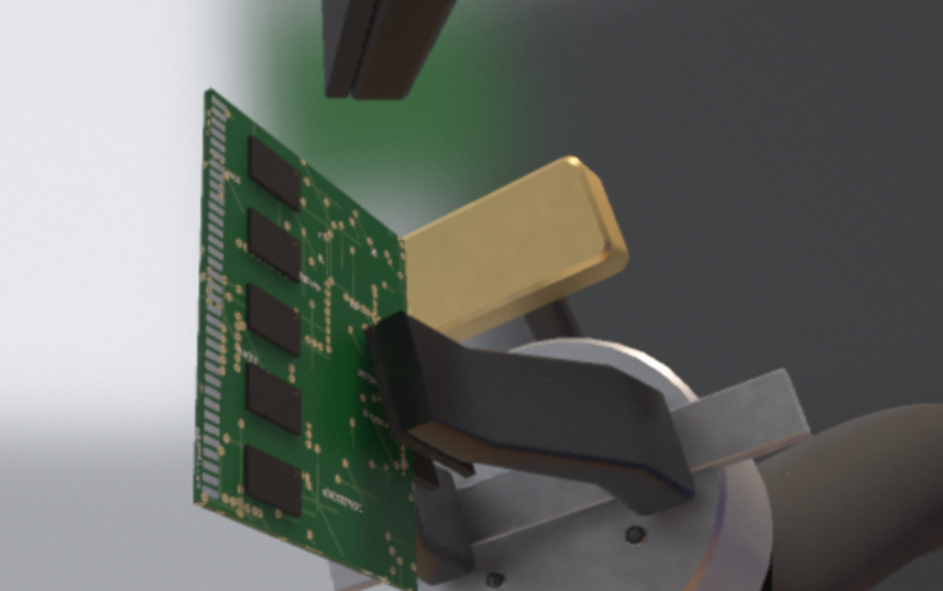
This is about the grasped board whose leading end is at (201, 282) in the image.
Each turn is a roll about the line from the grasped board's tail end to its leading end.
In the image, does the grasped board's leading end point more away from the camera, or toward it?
toward
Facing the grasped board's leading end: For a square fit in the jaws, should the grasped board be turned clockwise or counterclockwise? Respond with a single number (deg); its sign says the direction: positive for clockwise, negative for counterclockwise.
-10
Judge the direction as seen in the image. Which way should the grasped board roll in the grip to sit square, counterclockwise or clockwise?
counterclockwise
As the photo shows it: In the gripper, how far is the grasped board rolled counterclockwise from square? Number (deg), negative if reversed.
-10
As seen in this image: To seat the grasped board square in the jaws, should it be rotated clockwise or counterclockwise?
counterclockwise
